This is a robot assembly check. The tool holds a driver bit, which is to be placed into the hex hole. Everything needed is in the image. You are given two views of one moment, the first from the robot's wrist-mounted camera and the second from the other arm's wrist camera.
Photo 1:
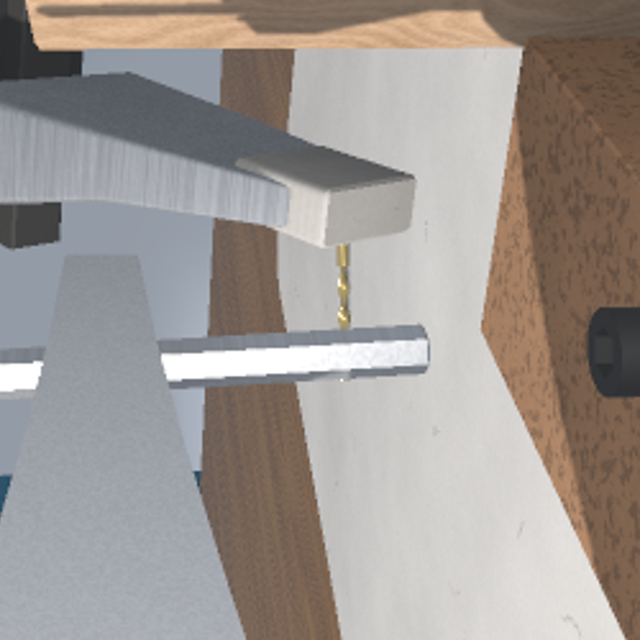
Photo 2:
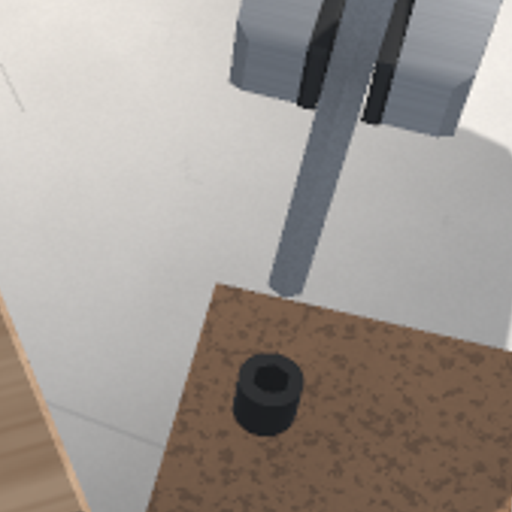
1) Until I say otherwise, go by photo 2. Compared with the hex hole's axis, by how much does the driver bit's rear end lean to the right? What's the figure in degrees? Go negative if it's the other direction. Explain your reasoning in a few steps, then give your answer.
Tip at [286, 284]
30 mm back along its center line: [358, 42]
If it were straight, that would be at [340, 38]
The difference has a component of 18.1 px to the right
At about 11.89 px/mm, that's 18.1 / 11.89 = 1.5 mm
Its rear end leans asin(1.5 / 30) = 3° that way, so its tip points to the left
Answer: 3

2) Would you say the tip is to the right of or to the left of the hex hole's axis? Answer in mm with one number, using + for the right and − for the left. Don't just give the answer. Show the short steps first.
Tip at [286, 284], hex hole at [271, 379]
Gap along the axis ≈ 16.1 mm
Pushed straight in, it lands at [265, 377]
Its miss has a component of 5.9 px to the left
Scale that way ≈ 8.41 px/mm
Offset = 5.9 / 8.41 = 0.7 mm
Answer: -0.7
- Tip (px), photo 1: [425, 348]
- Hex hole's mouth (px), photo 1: [604, 352]
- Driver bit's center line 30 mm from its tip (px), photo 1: [83, 369]
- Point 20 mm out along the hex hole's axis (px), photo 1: [381, 356]
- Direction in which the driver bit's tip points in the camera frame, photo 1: [1.00, -0.05, 0.04]
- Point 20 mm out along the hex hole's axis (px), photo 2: [298, 259]
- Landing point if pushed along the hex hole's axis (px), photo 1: [605, 345]

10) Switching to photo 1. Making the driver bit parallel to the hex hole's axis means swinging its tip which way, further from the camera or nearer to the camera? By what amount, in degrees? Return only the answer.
Further, 2°

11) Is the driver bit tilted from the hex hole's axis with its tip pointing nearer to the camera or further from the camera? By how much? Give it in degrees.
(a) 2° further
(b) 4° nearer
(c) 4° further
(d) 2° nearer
d
